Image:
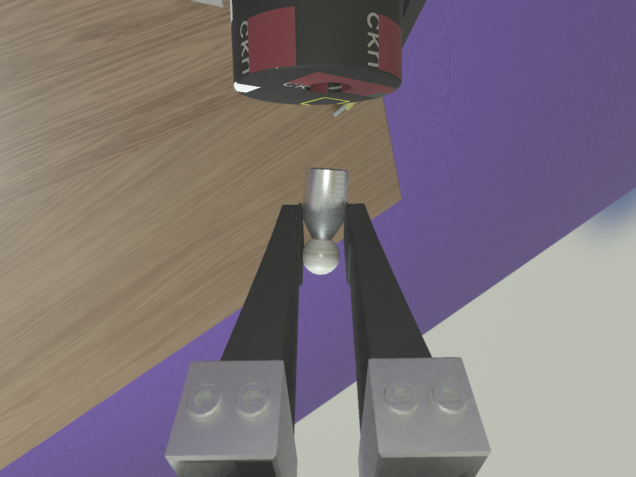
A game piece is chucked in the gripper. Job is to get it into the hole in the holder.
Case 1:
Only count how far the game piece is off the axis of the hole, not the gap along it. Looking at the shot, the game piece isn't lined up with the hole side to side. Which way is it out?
Left
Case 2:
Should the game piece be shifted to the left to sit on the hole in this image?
No
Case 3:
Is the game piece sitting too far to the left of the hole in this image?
Yes
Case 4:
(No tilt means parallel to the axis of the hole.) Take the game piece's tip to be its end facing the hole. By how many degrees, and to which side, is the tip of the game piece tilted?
5° to the right
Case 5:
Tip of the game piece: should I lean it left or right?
Left.
